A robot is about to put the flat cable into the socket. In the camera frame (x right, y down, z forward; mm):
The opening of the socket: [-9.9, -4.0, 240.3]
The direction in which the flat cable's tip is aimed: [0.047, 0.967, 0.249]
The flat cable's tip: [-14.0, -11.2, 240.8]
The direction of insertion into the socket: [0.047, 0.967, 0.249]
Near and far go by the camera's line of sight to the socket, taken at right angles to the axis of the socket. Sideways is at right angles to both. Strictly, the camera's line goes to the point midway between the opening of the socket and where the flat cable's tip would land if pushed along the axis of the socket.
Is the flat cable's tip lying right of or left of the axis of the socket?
left

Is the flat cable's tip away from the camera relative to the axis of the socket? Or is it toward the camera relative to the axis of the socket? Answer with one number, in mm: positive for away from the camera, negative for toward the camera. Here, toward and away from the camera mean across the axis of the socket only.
2.4

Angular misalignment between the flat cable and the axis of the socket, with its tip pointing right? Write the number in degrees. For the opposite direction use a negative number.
0
